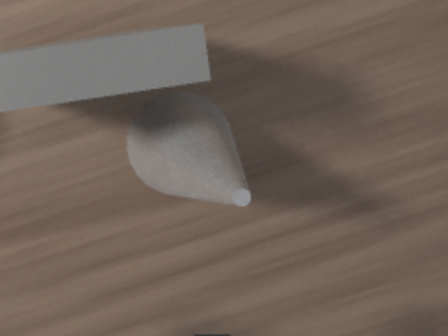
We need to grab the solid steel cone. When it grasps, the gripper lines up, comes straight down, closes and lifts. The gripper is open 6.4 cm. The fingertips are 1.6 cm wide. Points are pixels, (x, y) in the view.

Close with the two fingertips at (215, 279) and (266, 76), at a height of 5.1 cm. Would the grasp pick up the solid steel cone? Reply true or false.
true
